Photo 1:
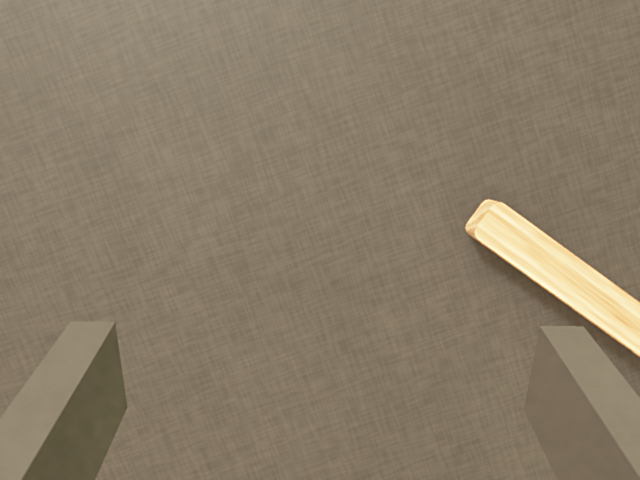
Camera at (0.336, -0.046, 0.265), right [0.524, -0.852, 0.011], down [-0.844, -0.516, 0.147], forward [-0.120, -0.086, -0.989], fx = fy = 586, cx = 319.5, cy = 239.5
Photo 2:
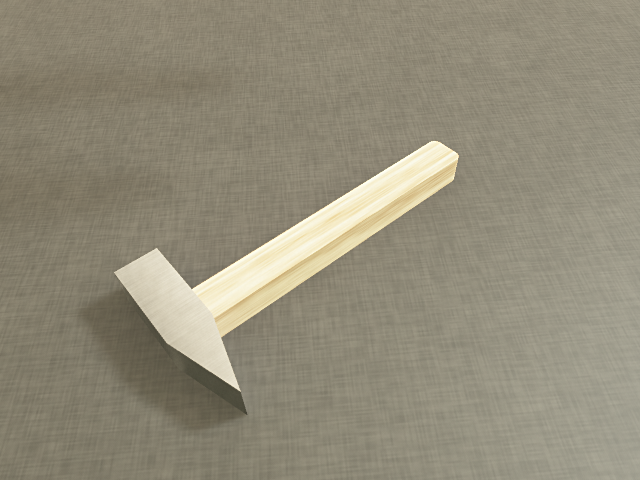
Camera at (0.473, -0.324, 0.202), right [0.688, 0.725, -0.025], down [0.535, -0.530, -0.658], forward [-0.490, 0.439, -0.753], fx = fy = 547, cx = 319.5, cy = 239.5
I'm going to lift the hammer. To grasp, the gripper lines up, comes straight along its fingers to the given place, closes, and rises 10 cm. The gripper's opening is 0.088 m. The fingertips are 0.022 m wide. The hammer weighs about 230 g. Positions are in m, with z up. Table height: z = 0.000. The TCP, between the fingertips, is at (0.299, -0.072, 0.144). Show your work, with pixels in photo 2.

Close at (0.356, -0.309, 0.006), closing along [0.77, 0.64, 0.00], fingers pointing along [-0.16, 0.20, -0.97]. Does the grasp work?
Open fingertips: (44, 380) and (264, 404)
Their height above the table: 0.006 m
Way in: clear.
The fingers overlap it by 0.014 m from their tips.
Width at the pads: 0.015 m
Once gripped, the pads press on it about 15° from head-on.
Weight: about 230 g
Center of mass: (199, 308)
The pads can hold that.
Answer: Yes
